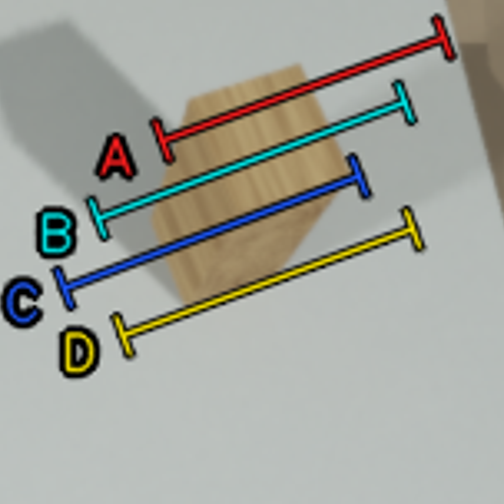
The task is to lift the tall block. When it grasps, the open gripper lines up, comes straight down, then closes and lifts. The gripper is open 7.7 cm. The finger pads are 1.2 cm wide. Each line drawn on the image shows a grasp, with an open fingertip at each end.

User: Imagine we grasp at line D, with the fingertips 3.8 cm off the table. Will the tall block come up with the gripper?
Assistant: No
